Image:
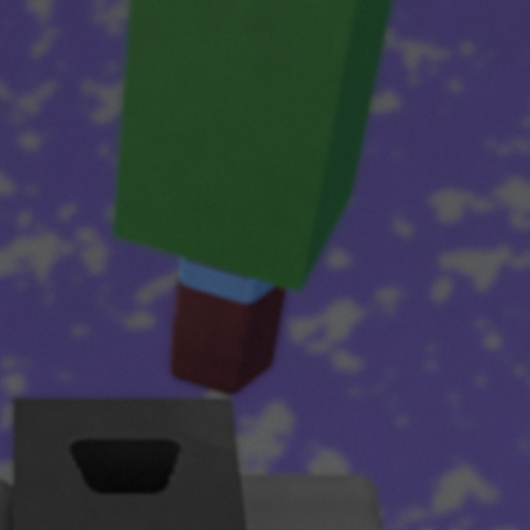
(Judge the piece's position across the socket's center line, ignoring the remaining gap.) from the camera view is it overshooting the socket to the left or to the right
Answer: to the right
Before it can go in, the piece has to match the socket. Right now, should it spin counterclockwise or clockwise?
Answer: counterclockwise
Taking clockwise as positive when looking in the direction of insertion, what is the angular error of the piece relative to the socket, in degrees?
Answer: 25°
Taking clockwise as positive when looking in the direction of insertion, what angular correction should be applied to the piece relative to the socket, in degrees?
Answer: -25°
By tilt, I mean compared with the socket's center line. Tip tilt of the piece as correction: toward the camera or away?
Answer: As correction, the tip should be tilted 3° away from the camera.
